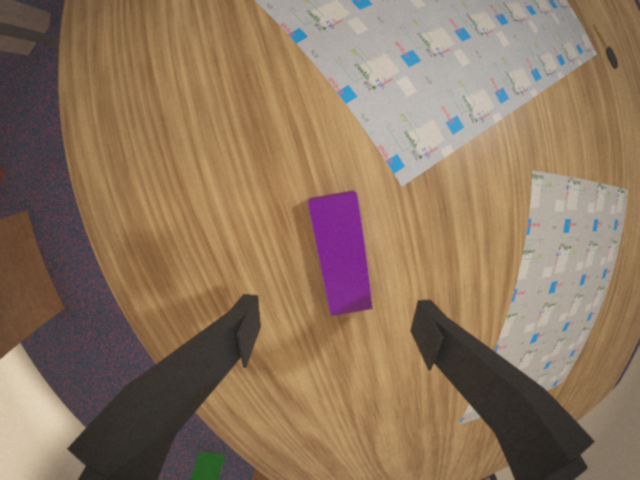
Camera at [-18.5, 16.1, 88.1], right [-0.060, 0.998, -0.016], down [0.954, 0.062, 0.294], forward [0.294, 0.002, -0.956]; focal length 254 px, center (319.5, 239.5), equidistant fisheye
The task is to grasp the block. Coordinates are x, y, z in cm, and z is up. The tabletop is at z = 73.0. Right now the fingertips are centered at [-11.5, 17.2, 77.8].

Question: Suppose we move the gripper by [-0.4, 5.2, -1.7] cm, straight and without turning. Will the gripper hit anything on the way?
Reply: No.

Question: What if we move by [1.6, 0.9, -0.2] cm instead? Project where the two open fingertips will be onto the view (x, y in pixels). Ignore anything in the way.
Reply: [279, 336] and [421, 337]

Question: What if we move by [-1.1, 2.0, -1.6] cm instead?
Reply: [302, 280] and [440, 283]

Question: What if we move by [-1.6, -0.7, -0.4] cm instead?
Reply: [246, 278] and [404, 284]

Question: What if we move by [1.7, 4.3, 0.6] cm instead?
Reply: [343, 351] and [474, 343]

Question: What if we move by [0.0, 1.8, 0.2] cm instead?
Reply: [295, 317] and [445, 317]

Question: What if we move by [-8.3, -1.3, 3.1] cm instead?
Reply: [193, 121] and [448, 131]

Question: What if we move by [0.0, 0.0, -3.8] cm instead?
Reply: [273, 278] and [395, 282]

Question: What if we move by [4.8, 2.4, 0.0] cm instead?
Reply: [305, 380] and [429, 376]
